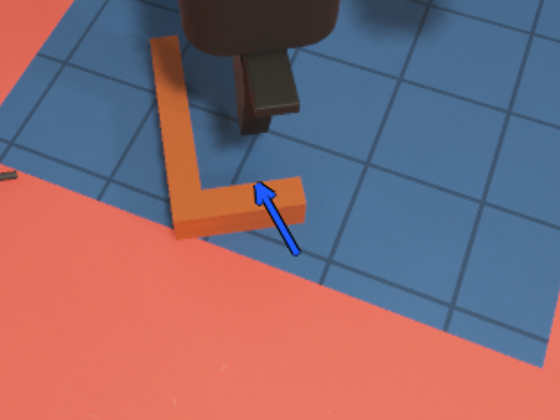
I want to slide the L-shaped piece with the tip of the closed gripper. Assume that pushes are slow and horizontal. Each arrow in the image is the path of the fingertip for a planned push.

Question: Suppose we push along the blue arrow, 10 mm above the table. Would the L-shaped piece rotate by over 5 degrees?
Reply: Yes
